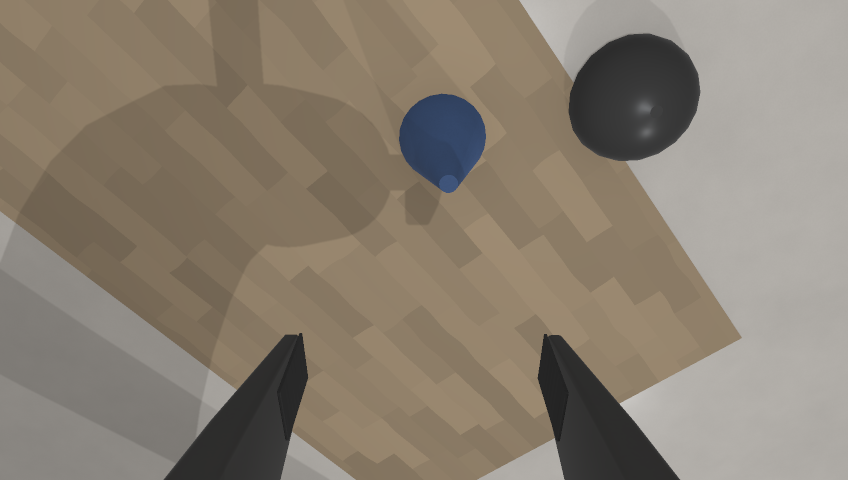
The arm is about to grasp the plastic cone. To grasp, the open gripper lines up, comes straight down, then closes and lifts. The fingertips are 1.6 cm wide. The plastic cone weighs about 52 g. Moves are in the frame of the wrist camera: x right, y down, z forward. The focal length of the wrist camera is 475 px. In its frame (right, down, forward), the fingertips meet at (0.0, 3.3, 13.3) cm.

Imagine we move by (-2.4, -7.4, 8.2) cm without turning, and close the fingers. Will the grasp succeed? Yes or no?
No
